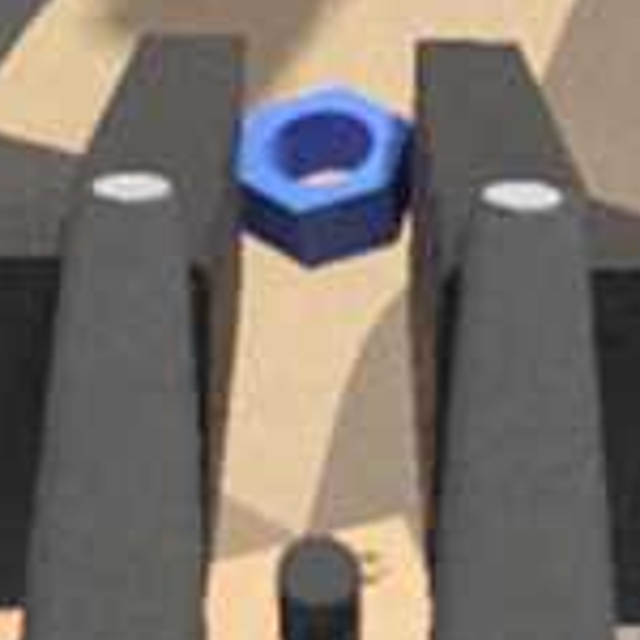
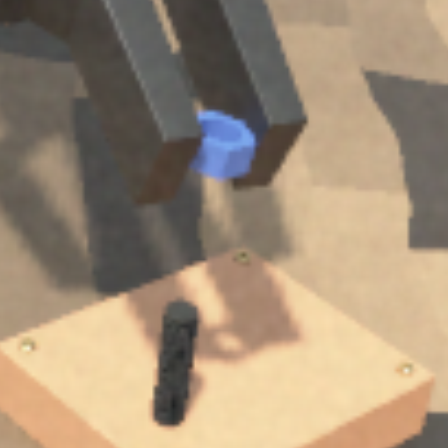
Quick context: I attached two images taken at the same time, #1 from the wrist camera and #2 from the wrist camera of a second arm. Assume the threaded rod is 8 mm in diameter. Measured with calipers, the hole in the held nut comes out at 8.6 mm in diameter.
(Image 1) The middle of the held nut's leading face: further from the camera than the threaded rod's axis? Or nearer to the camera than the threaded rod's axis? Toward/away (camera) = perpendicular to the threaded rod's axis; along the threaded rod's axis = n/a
Further
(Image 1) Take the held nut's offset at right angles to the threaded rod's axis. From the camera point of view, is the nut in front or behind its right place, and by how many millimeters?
Behind, 6.6 mm
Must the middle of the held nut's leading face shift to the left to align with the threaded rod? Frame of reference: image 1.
Yes
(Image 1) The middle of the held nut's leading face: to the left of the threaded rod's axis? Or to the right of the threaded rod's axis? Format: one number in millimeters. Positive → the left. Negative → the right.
-1.9
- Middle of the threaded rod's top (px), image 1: (318, 568)
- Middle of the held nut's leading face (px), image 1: (331, 208)
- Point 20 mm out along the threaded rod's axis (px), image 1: (314, 429)
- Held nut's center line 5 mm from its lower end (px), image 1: (323, 162)
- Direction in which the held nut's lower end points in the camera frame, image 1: [0.15, 0.76, 0.64]
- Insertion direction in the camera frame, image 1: [0.04, 0.72, 0.70]
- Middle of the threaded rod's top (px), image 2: (182, 309)
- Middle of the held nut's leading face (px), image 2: (211, 160)
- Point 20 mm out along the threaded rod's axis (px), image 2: (193, 229)
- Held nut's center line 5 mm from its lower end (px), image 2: (218, 138)
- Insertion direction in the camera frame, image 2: [-0.11, 0.79, 0.61]
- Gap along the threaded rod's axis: 39.8 mm
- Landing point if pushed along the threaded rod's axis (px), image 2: (188, 328)
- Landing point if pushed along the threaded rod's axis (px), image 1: (337, 507)
